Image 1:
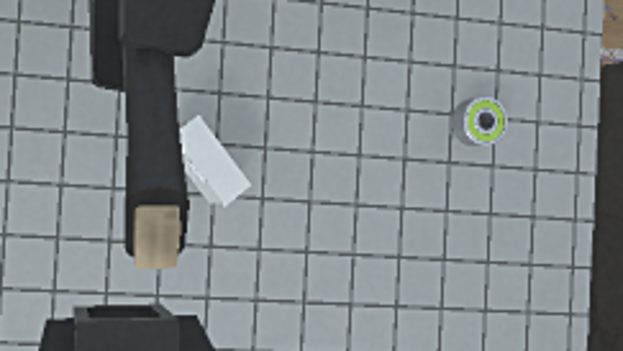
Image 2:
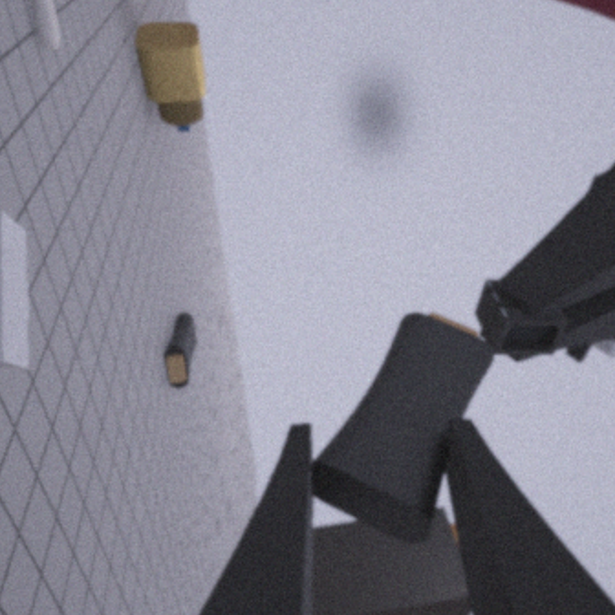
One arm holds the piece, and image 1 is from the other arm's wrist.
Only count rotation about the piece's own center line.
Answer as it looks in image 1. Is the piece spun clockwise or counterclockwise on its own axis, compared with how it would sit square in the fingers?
counterclockwise
